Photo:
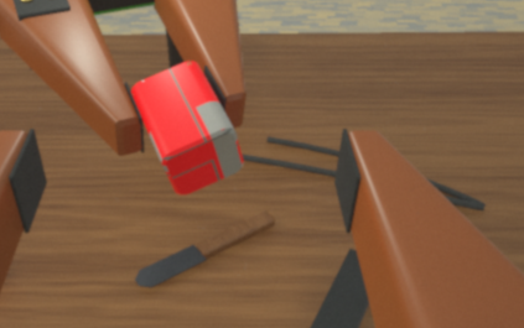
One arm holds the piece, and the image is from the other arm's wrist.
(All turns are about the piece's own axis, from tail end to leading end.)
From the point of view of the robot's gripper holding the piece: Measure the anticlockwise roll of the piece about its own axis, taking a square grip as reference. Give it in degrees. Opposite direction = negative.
-16

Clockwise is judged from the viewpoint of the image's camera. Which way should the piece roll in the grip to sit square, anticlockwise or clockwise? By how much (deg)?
clockwise, 16°

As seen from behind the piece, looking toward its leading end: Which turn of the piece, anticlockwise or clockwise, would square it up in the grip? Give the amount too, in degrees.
anticlockwise, 16°

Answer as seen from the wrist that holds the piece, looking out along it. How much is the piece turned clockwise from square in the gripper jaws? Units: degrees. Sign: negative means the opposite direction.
16
